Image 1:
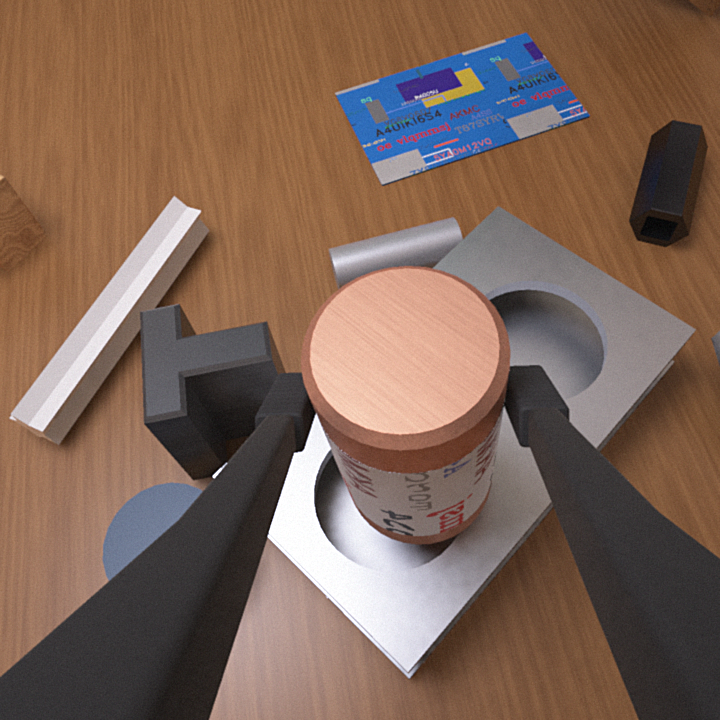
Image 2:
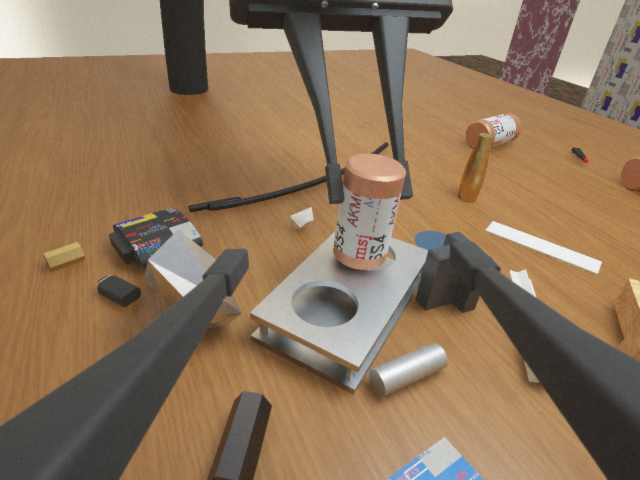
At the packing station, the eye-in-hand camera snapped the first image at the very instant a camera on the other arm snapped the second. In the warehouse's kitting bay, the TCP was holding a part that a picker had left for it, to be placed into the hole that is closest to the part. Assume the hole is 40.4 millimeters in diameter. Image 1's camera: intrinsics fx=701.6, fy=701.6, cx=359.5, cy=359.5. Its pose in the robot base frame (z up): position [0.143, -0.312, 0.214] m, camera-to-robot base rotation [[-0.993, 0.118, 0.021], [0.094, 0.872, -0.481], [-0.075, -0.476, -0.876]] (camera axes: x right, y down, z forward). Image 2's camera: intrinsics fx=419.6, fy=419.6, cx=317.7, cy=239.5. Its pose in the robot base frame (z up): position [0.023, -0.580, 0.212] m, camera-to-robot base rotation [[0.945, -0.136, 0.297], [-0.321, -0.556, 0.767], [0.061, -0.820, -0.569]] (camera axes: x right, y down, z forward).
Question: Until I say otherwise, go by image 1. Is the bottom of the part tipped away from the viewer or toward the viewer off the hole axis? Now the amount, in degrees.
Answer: 0°
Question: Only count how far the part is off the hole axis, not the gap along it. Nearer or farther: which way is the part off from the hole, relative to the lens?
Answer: Farther
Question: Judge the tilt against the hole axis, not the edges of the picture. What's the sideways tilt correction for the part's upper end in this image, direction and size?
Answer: Right, 2°
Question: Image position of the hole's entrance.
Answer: [390, 492]
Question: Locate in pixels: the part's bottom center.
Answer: [419, 474]
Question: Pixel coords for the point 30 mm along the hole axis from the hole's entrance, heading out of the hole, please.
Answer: [385, 449]
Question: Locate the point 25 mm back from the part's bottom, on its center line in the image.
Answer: [414, 438]
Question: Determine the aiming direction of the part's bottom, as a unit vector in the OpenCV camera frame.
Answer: [0.11, 0.47, 0.87]
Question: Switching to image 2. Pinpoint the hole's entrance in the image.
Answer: [367, 252]
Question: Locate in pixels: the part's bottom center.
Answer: [359, 255]
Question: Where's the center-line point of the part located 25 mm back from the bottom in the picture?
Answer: [364, 224]
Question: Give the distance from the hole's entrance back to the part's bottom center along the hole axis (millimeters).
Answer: 1.6 mm
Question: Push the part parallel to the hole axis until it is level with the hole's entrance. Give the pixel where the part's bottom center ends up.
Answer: [358, 257]
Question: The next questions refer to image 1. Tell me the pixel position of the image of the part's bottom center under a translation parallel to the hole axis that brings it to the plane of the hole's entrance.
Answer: [419, 476]
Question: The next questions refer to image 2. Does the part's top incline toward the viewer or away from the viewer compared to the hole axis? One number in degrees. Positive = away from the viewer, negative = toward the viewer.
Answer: +1
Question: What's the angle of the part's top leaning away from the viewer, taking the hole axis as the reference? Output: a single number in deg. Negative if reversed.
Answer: +1
